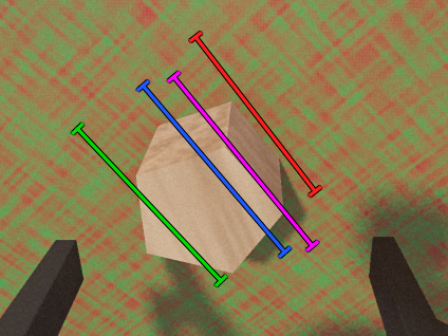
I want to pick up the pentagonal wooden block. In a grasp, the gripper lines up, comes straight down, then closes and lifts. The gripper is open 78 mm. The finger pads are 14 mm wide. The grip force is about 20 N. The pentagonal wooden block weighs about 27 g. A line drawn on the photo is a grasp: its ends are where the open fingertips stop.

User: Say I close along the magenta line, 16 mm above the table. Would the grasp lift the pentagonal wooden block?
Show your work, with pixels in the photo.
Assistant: Open fingertips: (173, 76) and (312, 245)
Way in: clear.
The fingers overlap it by 19 mm from their tips.
Width at the pads: 34 mm
Once gripped, the pads press on it about 20° from head-on.
Weight: about 27 g
Center of mass: (210, 183), 15 mm horizontally from the middle of where it's gripped
The pads can hold that.
Answer: Yes.
